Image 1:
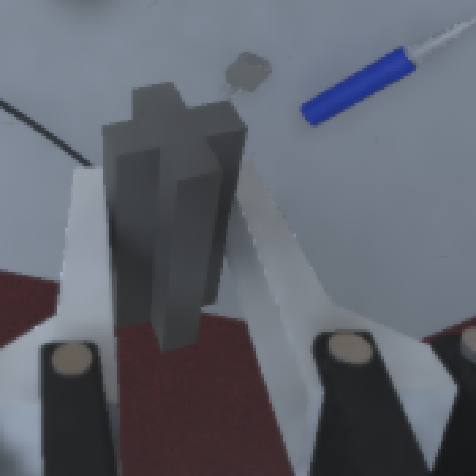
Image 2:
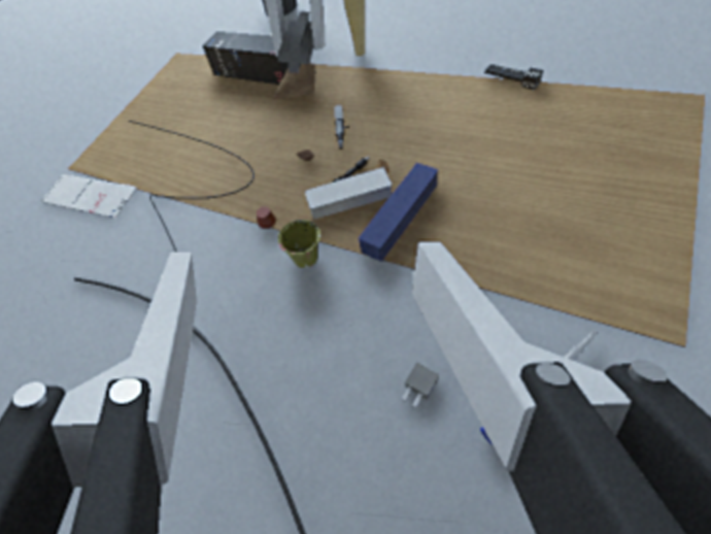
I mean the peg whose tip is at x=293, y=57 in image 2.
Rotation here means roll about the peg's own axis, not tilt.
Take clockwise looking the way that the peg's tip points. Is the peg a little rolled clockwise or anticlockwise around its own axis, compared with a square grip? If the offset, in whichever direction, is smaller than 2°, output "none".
Anticlockwise
